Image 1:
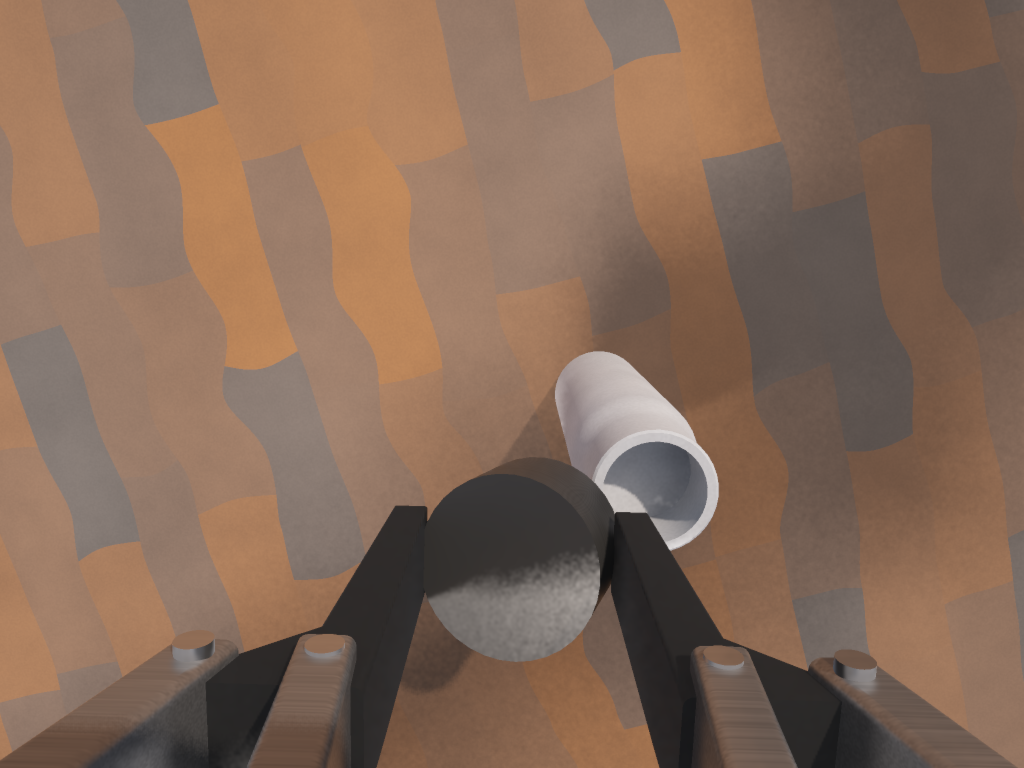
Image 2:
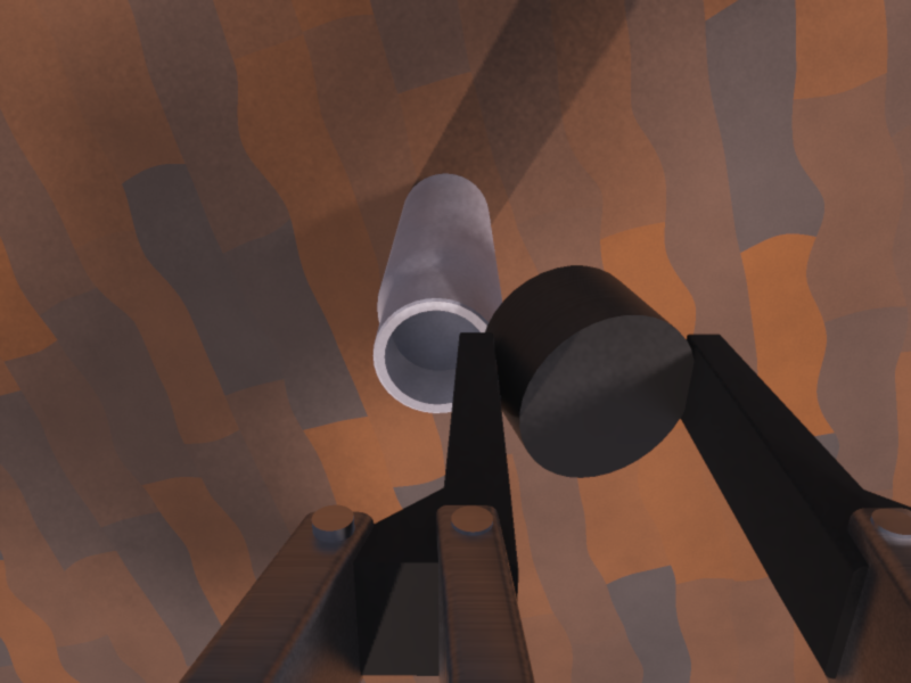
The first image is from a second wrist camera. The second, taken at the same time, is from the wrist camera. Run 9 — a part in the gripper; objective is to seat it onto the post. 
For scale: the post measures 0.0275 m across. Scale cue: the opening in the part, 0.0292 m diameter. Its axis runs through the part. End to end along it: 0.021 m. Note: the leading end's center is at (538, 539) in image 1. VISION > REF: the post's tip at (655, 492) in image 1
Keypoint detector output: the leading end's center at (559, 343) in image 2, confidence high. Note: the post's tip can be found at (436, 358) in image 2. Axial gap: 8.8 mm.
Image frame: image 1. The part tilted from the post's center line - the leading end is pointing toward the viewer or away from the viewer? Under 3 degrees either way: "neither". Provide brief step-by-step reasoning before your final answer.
Leading end at (538, 539)
20 mm back along its center line: (508, 566)
If it were straight, that would be at (541, 579)
The difference has a component of 19.8 px toward the viewer
At about 5.3 px/mm, that's 19.8 / 5.3 = 3.7 mm
Its back end leans asin(3.7 / 20) = 11° that way, so its leading end points away from the viewer
Final answer: Away

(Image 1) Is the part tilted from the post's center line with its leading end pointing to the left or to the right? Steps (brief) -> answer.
Leading end at (538, 539)
20 mm back along its center line: (508, 566)
If it were straight, that would be at (541, 579)
The difference has a component of 27.8 px to the left
At about 5.54 px/mm, that's 27.8 / 5.54 = 5.0 mm
Its back end leans asin(5.0 / 20) = 14° that way, so its leading end points to the right
Final answer: Right

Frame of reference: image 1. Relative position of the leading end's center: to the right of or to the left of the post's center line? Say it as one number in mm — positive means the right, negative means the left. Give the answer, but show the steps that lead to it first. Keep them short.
Leading end at (538, 539), post at (655, 492)
Gap along the axis ≈ 8.8 mm
Pushed straight on, it lands at (537, 524)
Its miss has a component of 121.5 px to the left
Scale that way ≈ 4.66 px/mm
Offset = 121.5 / 4.66 = 26.1 mm
Final answer: -26.1
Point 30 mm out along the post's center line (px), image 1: (684, 544)
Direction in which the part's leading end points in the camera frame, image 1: [0.30, -0.05, 0.95]
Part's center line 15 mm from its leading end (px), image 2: (593, 382)
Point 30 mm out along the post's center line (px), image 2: (432, 431)
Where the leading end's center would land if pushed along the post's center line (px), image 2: (554, 326)

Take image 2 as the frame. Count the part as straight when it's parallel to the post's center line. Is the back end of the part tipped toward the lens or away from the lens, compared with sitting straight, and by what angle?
Away from the lens, 8°

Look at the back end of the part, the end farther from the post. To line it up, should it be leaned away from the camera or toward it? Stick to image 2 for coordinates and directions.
Toward it
